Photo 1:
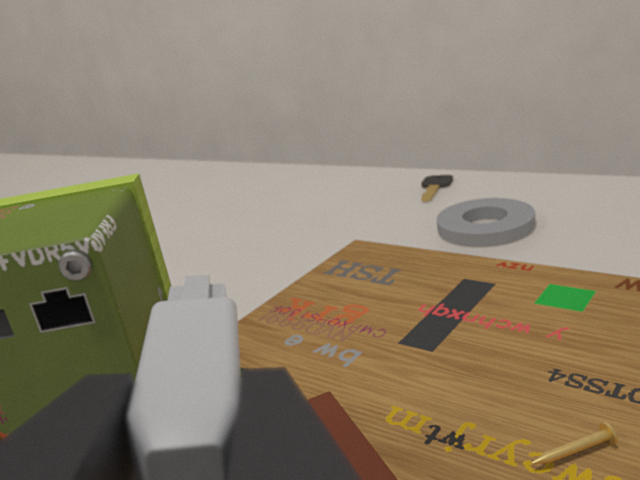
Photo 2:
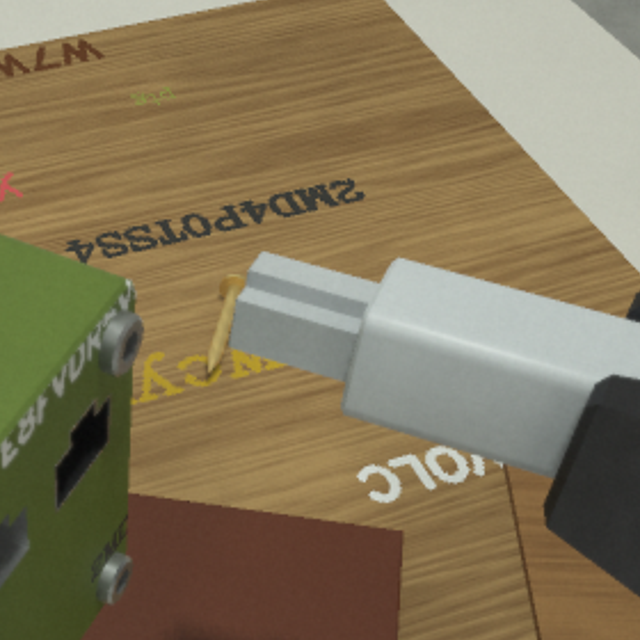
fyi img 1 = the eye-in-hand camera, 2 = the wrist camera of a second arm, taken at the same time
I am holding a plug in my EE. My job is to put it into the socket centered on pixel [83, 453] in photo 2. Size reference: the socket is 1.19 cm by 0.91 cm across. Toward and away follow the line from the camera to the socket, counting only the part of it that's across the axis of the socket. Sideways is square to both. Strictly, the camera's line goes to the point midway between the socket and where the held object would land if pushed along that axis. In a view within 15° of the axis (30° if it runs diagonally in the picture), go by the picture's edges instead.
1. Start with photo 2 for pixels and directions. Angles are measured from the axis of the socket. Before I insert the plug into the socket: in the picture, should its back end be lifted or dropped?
Dropped
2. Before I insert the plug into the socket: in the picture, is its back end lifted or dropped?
Lifted
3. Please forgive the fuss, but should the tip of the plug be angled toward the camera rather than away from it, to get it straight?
No
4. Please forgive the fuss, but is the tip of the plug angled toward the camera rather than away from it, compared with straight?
Yes
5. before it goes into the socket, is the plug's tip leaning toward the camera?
yes
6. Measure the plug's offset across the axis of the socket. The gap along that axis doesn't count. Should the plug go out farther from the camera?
No
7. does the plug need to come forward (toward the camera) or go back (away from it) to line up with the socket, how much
forward, 22.0 mm
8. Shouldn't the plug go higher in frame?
No
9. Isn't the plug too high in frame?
Yes
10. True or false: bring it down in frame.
True
